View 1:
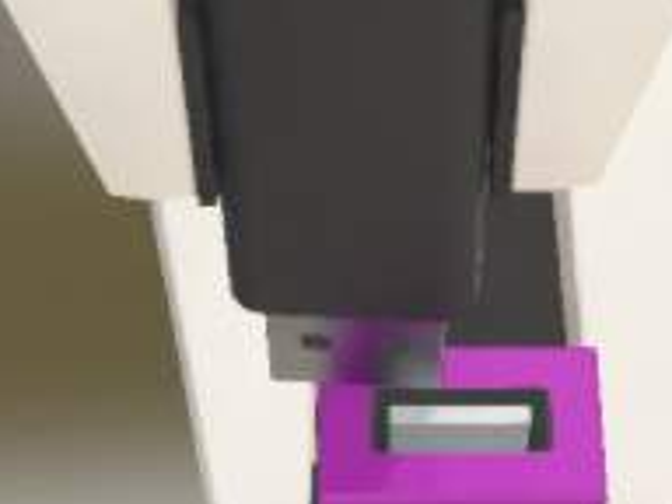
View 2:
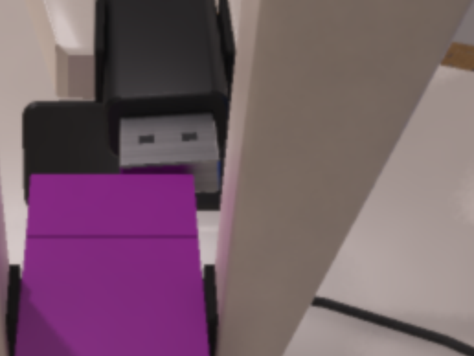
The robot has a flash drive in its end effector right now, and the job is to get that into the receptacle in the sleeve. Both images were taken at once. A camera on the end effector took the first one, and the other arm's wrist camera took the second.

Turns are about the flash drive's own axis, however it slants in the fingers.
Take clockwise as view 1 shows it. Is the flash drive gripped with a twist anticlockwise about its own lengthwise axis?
No
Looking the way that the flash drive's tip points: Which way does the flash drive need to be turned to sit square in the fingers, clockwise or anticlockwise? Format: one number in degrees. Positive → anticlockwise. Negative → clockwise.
4.8
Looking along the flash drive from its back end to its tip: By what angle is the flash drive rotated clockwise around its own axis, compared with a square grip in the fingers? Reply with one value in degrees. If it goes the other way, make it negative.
4.8
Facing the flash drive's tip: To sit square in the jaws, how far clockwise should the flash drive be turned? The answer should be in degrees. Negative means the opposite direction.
4.8
